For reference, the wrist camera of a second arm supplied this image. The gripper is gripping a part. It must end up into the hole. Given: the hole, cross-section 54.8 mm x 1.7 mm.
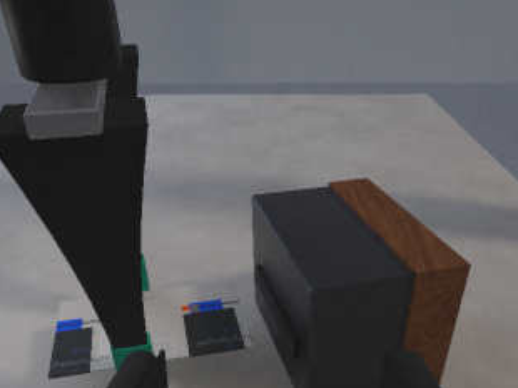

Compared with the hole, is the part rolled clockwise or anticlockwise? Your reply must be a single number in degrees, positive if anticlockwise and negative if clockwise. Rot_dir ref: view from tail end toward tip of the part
-2
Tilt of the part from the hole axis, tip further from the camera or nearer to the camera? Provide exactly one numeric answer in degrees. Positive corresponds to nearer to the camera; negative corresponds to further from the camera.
2
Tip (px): [242, 310]
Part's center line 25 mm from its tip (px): [190, 318]
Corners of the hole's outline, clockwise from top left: [258, 276], [290, 341], [290, 345], [258, 279]
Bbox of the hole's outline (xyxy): [258, 276, 290, 345]
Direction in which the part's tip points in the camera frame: [0.97, -0.14, 0.18]
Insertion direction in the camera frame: [0.96, -0.16, 0.21]
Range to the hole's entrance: 22.6 cm
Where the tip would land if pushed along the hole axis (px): [264, 307]
